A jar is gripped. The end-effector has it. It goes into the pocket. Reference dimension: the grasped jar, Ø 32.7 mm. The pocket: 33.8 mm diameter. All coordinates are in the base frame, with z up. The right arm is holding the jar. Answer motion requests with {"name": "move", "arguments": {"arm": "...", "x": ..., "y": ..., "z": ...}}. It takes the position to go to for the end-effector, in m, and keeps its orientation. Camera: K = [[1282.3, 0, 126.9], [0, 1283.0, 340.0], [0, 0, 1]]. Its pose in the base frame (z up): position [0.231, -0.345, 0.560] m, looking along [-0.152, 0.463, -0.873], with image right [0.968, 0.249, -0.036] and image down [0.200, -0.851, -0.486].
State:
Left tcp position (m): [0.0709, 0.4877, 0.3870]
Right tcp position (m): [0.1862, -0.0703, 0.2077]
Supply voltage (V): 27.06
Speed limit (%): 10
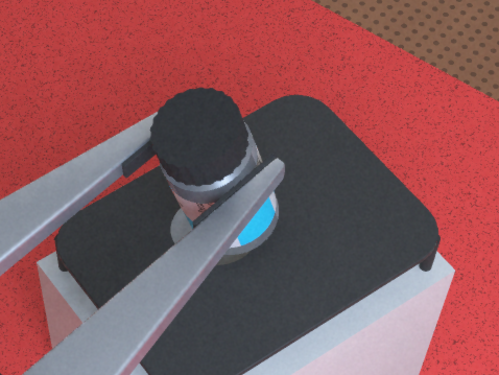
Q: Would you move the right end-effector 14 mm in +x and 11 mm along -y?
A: {"name": "move", "arguments": {"arm": "right", "x": 0.2002, "y": -0.0813, "z": 0.2077}}
